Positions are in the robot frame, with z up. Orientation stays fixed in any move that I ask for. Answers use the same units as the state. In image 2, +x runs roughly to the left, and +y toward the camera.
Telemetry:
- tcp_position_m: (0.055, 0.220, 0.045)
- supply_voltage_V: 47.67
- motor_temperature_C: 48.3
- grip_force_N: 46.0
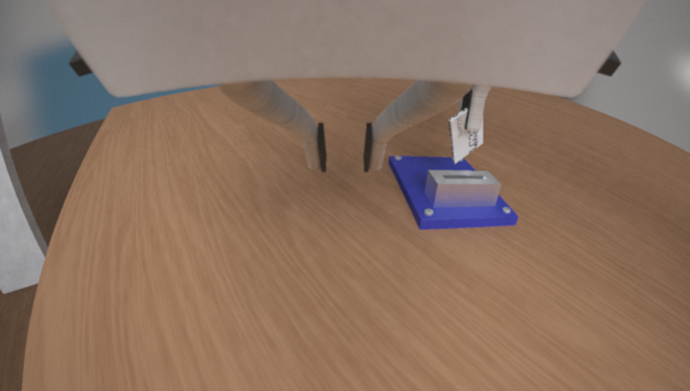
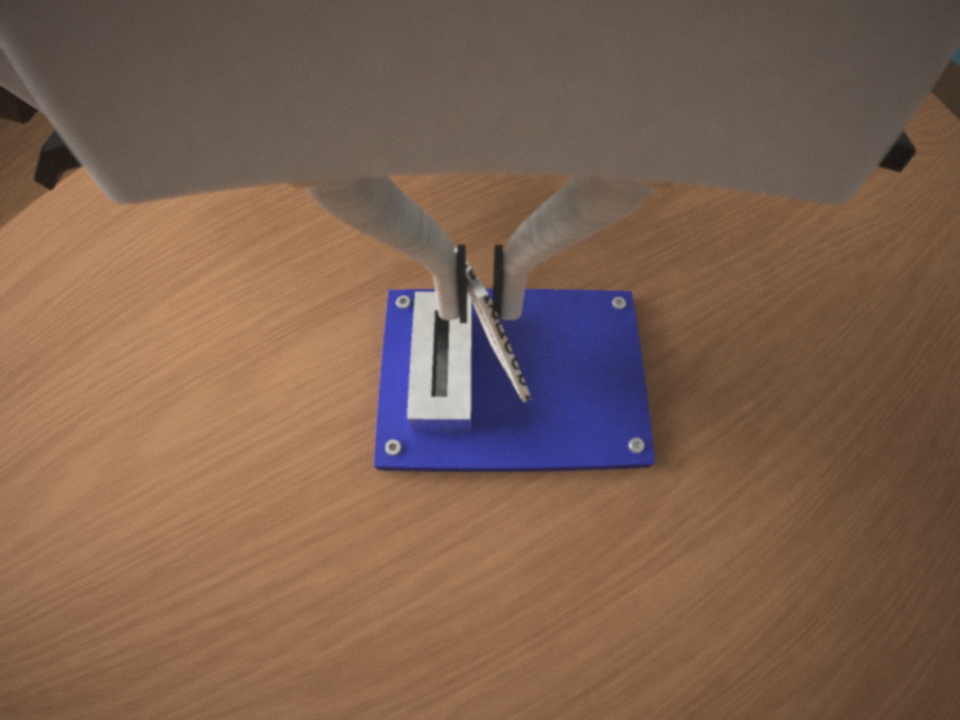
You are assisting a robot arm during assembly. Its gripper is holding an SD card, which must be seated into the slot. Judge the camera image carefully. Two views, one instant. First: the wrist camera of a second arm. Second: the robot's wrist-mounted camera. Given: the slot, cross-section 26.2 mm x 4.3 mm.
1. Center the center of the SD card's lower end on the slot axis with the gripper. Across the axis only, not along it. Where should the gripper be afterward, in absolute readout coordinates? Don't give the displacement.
(0.073, 0.211, 0.045)
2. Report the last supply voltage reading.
47.67 V
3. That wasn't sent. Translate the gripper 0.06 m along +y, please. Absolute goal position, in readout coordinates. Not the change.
(0.055, 0.280, 0.045)
